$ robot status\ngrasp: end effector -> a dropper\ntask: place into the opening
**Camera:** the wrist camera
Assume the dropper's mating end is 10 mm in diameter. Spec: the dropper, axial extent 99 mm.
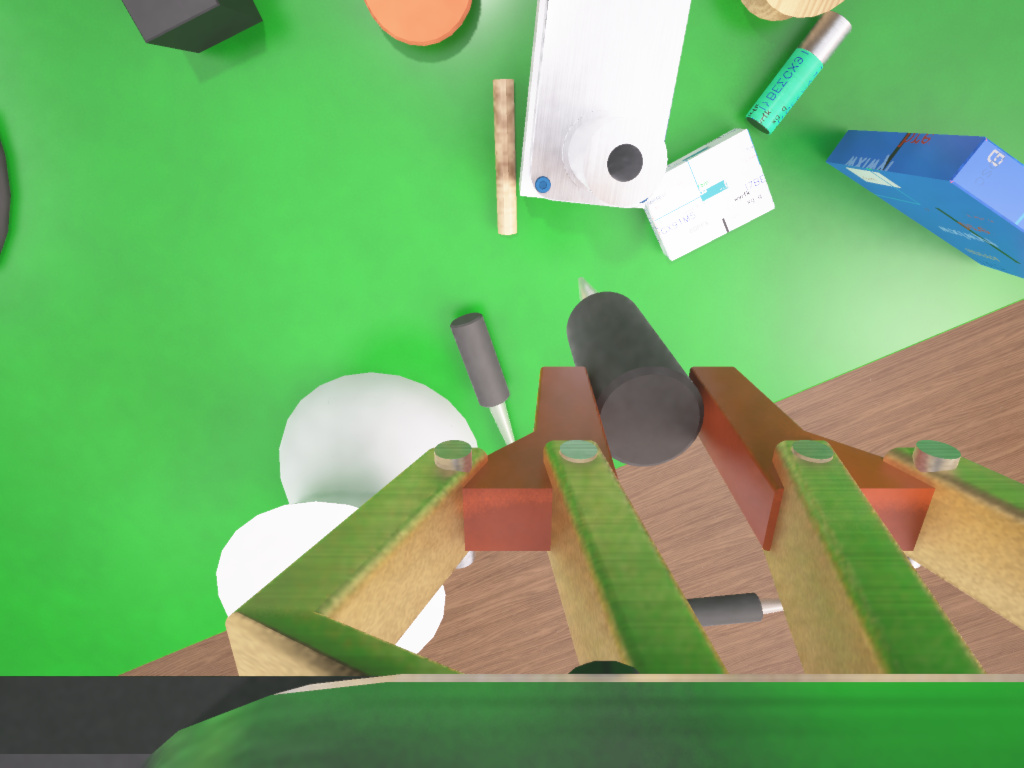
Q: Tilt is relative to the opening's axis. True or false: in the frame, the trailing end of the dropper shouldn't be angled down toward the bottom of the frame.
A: False
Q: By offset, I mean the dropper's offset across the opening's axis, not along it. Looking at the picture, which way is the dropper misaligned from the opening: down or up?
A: Down
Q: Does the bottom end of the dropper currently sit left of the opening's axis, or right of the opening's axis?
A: Left
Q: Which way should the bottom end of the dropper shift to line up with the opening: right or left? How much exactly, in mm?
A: Right, 11.3 mm
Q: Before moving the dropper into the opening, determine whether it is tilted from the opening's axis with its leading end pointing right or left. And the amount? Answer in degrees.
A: 0 degrees
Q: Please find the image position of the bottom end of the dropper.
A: (581, 280)
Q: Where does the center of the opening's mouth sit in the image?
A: (625, 163)
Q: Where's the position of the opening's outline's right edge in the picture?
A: (643, 163)
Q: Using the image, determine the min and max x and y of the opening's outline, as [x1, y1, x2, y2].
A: [607, 143, 643, 182]
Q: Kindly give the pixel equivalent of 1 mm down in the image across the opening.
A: 3.7
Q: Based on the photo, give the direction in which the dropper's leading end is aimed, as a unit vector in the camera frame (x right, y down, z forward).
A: [0.00, -0.39, 0.92]
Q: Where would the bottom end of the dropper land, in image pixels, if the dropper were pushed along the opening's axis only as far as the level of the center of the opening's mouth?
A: (580, 279)
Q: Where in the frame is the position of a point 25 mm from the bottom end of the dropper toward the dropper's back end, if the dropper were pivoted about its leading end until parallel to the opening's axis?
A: (590, 303)
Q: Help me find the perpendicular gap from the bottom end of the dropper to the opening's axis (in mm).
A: 36.2 mm
